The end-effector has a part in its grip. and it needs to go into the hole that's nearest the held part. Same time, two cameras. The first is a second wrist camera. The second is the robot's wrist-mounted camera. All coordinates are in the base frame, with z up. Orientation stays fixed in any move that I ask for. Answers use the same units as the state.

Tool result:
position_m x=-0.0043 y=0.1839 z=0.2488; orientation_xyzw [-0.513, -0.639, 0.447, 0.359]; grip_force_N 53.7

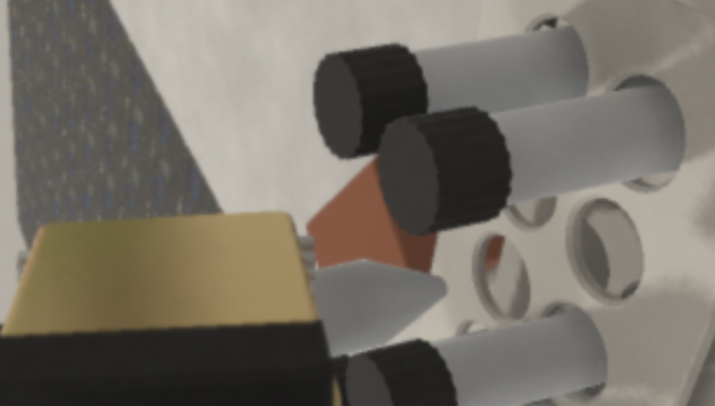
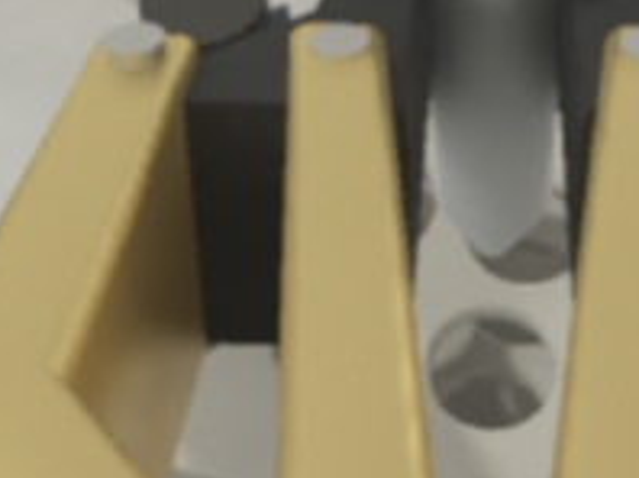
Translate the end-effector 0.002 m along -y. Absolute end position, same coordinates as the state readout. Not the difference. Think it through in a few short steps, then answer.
Now at x=-0.0043 y=0.1839 z=0.2488
Move by x=0.0000 y=-0.0020 z=0.0000
x: -0.0043 + 0.0000 = -0.0043
y: 0.1839 - 0.0020 = 0.1819
z: 0.2488 + 0.0000 = 0.2488
So: x=-0.0043 y=0.1819 z=0.2488
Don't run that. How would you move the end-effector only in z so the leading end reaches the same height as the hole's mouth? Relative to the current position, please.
x=0.0000 y=0.0000 z=-0.0280
